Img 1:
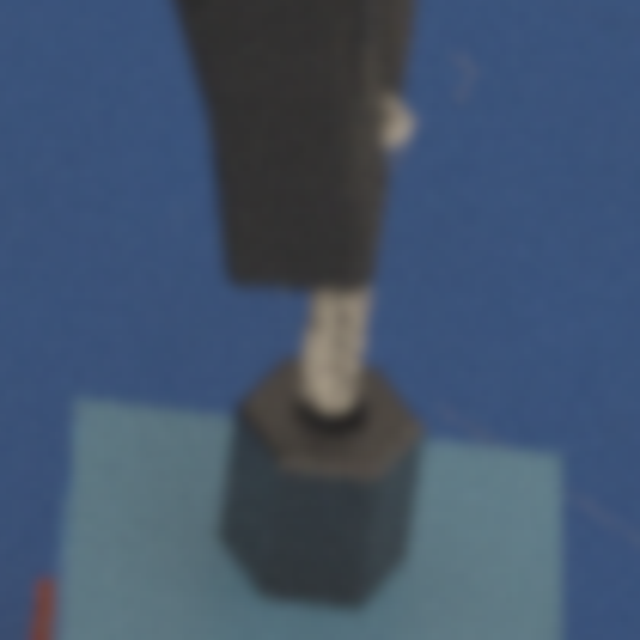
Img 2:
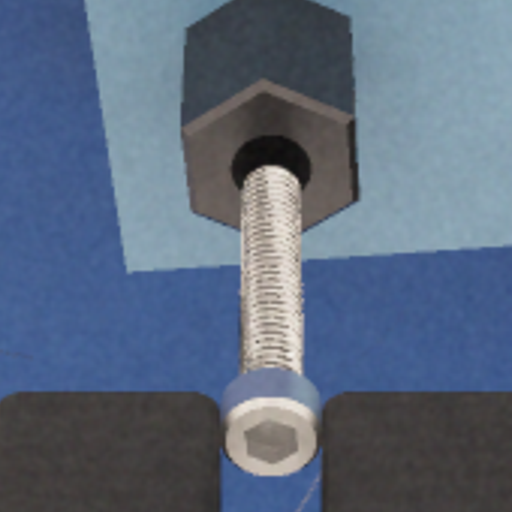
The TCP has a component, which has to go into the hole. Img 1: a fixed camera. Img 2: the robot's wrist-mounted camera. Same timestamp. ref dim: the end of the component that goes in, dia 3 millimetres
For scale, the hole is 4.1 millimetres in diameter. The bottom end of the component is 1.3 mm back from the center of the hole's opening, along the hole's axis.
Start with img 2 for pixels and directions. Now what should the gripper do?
It's lined up and straight, so guide it straight in.
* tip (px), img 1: (327, 392)
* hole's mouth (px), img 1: (330, 411)
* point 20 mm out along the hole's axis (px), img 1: (369, 133)
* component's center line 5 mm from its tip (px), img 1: (336, 324)
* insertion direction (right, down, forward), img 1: [0.03, 0.82, 0.58]
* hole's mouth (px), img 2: (271, 169)
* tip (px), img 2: (271, 188)
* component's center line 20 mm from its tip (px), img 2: (271, 441)
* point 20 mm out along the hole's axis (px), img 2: (271, 417)
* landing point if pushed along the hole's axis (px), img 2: (271, 174)
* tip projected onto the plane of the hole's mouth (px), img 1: (324, 410)
